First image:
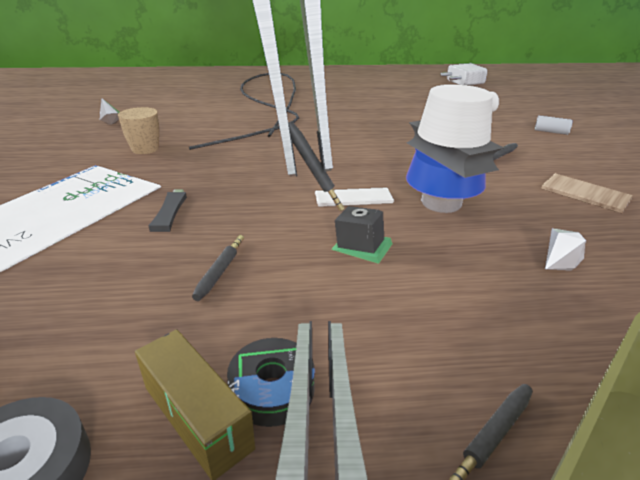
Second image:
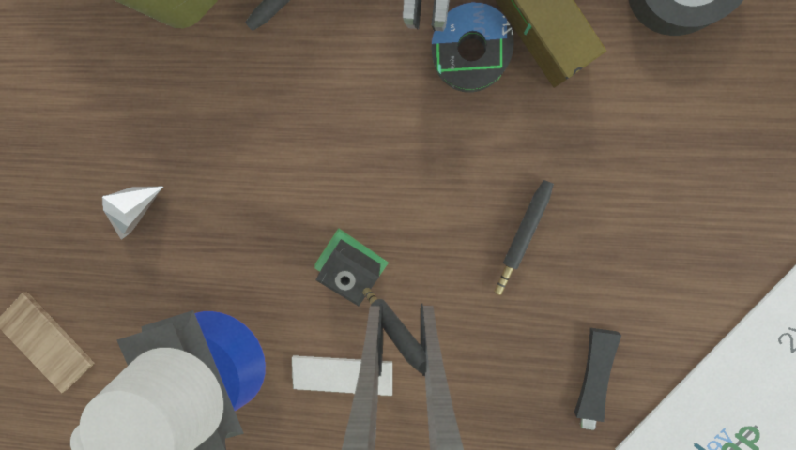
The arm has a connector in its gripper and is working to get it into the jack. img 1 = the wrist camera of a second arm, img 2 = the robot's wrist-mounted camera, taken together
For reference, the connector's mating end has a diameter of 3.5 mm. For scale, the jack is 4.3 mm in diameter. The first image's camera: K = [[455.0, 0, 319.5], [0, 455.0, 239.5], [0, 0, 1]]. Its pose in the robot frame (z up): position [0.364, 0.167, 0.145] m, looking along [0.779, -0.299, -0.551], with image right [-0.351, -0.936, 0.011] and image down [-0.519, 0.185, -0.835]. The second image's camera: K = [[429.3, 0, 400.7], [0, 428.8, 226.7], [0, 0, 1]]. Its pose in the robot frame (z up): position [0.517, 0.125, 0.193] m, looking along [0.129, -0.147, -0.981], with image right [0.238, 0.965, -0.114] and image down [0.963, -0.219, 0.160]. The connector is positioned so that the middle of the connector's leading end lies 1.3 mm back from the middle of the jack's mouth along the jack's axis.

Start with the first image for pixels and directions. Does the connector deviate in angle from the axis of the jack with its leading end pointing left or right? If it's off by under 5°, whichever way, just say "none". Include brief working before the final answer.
Leading end at (342, 209)
50 mm back along its center line: (293, 131)
If it were straight, that would be at (333, 119)
The difference has a component of 41.4 px left
At about 1.99 px/mm, that's 41.4 / 1.99 = 20.8 mm
Its back end leans asin(20.8 / 50) = 25° that way, so its leading end points right
=> Right
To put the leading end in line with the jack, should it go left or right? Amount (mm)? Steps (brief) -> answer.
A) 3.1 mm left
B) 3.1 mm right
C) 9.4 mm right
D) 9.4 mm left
Leading end at (342, 209), jack at (359, 212)
Gap along the axis ≈ 1.3 mm
Pushed straight in, it lands at (342, 211)
Its miss has a component of 17.2 px left
Scale that way ≈ 1.83 px/mm
Offset = 17.2 / 1.83 = 9.4 mm
=> C
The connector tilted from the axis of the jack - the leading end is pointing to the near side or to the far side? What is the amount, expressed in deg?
Near side, 3°
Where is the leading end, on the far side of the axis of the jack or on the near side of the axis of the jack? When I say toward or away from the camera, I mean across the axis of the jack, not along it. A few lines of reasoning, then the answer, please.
The first image: leading end at (342, 209), jack at (359, 212)
The second image: leading end at (366, 290), jack at (345, 280)
Let g be the gap along the axis, d the offset away from the first image's camera, and s the offset to the right in the first image
s ≈ -9.4 mm
In the first image it looks 2.4 mm out along the axis: 0.89 g + 0.45 d + 0.01 s = 2.4
In the second image it looks 1.3 mm out along the axis: 0.37 g + 0.91 d + 0.2 s = 1.3
Solving: g = 1.3 mm, d = 3.0 mm
=> Far side
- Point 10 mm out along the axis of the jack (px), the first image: (358, 195)
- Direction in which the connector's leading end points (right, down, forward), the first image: [0.52, 0.77, 0.37]
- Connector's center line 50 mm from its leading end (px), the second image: (418, 359)
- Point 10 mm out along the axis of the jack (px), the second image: (342, 289)
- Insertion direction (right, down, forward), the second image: [0.00, -0.24, 0.97]
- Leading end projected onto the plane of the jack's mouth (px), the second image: (366, 289)
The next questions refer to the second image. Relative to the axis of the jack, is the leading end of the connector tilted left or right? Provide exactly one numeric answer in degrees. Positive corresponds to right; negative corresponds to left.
-25
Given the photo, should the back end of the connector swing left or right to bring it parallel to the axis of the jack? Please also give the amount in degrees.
Left, 25°
